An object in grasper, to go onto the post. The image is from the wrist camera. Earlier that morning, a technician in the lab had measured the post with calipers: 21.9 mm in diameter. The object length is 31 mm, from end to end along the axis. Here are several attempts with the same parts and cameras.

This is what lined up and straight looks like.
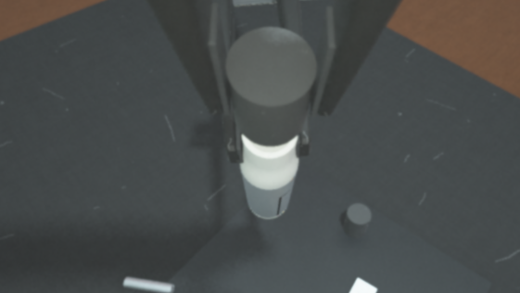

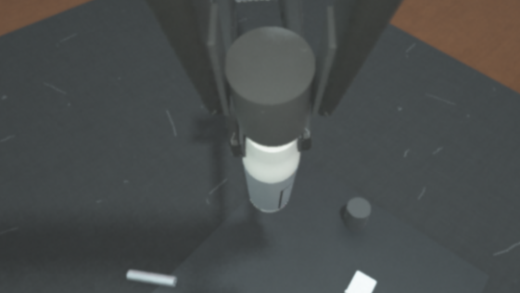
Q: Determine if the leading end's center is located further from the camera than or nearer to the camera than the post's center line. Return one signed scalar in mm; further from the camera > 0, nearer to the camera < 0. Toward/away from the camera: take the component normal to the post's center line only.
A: -3.5

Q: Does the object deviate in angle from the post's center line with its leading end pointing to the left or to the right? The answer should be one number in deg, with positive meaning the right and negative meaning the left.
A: 2

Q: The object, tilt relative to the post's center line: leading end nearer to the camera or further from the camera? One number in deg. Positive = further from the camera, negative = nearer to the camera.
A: -2

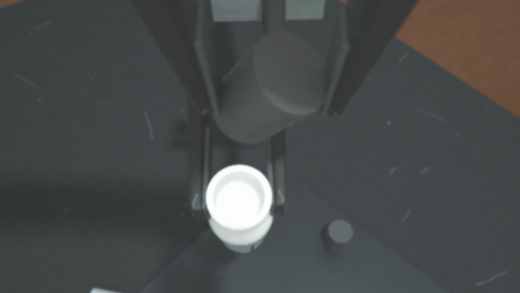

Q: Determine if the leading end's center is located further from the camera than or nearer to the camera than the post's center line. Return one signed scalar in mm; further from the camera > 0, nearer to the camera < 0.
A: 29.0

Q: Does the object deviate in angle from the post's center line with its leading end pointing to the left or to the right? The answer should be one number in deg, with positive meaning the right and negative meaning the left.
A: -25

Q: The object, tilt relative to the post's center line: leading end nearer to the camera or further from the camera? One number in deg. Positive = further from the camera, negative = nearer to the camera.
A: 2

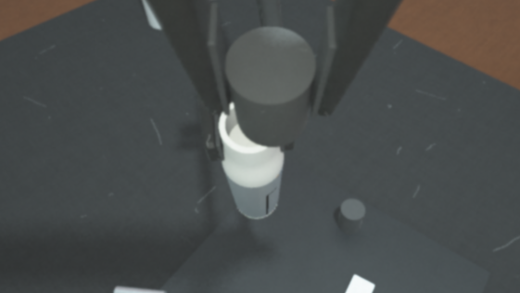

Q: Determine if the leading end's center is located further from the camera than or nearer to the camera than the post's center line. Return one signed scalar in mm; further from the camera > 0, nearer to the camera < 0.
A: 0.8

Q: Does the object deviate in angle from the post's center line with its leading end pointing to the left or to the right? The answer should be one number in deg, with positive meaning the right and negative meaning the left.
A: 2

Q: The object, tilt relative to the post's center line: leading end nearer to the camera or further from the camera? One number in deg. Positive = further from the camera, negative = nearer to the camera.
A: -1

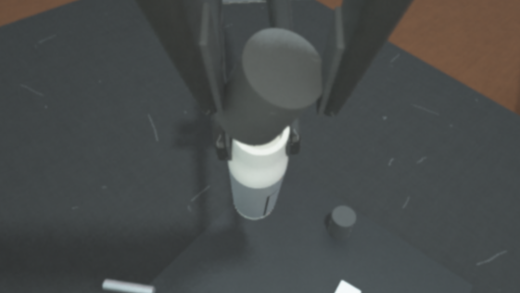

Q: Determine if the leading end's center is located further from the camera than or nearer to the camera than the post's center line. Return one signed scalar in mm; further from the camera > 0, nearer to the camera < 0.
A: -0.4

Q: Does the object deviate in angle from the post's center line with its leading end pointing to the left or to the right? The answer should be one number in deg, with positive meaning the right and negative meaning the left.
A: -17

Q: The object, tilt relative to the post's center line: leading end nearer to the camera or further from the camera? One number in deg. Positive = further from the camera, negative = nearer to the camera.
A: 0

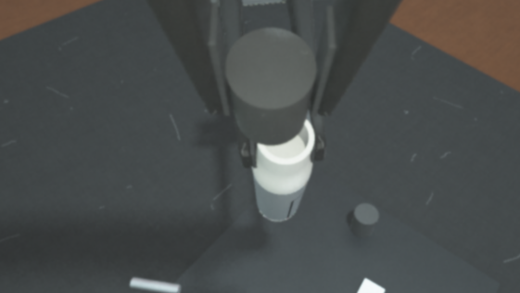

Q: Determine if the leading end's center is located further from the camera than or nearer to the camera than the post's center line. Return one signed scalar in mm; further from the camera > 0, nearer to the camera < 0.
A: 3.6

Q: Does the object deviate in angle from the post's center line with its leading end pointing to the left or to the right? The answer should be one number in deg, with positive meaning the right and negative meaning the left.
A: 0

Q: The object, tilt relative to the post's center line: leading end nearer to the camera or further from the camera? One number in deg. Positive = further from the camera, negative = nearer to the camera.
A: 2

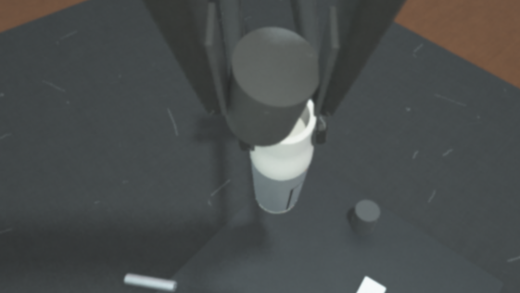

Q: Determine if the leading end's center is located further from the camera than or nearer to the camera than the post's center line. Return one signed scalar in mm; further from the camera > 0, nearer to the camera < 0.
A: -1.0

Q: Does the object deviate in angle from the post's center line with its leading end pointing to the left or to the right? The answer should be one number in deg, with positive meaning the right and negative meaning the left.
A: -9

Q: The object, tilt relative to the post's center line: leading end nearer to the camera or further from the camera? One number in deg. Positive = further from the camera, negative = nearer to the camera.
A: -1
